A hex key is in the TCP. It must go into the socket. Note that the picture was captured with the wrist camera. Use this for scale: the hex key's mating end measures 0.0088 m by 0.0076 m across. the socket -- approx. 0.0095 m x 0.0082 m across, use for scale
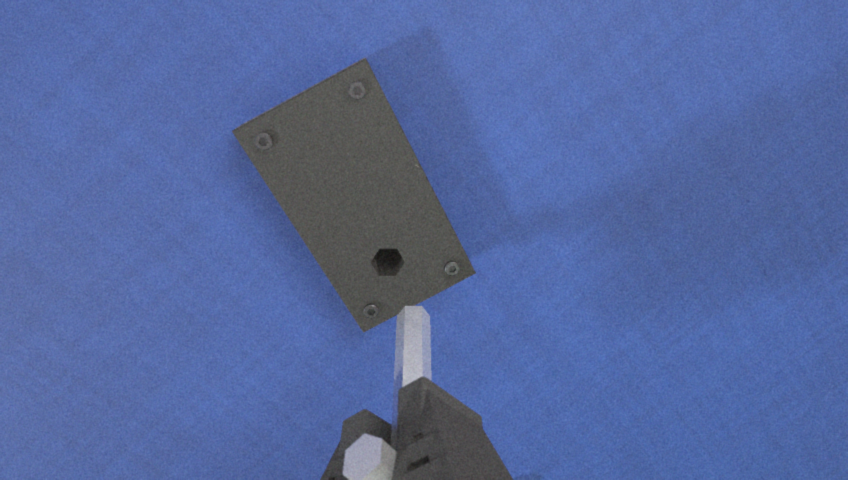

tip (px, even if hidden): (413, 314)
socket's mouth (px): (387, 262)
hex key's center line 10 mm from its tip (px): (413, 343)
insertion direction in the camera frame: [-0.15, -0.35, 0.93]
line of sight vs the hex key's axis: 45.7°
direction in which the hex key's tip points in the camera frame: [-0.01, -0.62, 0.79]
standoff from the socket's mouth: 10.3 mm
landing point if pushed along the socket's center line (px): (408, 297)
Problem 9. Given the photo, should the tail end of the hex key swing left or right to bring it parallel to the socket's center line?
right
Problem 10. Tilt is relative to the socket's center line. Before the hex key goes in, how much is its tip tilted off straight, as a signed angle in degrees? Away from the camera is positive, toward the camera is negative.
-15.9°
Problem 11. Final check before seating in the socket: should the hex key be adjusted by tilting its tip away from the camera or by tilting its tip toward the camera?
It should be adjusted by tilting its tip 15.9° away from the camera.
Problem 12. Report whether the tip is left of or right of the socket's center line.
right
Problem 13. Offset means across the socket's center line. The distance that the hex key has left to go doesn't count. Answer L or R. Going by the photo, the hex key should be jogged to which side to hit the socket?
L
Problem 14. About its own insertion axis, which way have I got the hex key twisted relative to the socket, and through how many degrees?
Counterclockwise, through 3.6 degrees.
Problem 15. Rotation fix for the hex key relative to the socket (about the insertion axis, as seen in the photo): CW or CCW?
CW
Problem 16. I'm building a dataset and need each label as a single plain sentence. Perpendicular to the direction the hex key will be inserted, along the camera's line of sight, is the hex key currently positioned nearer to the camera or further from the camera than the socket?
It is positioned further from the camera.
